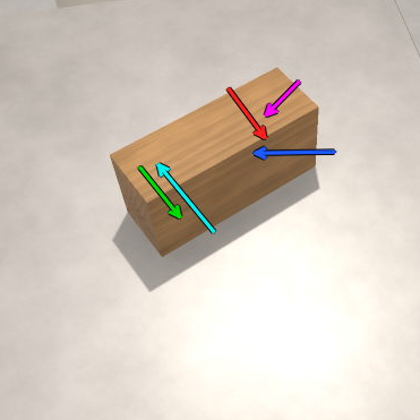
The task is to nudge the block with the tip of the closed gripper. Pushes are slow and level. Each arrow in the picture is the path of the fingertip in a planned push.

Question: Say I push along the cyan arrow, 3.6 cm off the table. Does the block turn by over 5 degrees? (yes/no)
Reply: yes
